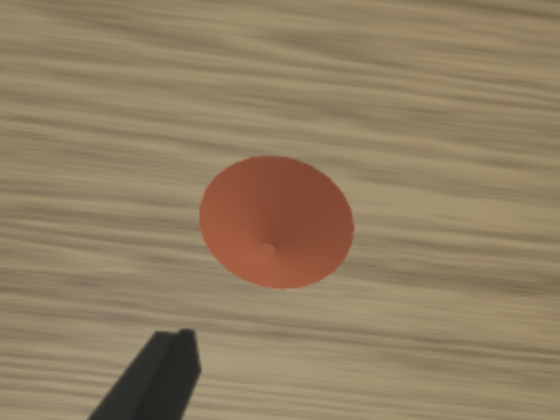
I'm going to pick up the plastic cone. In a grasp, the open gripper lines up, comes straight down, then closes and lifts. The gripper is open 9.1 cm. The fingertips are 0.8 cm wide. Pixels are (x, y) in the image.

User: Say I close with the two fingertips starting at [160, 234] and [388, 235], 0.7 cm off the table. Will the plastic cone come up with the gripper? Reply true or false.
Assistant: false
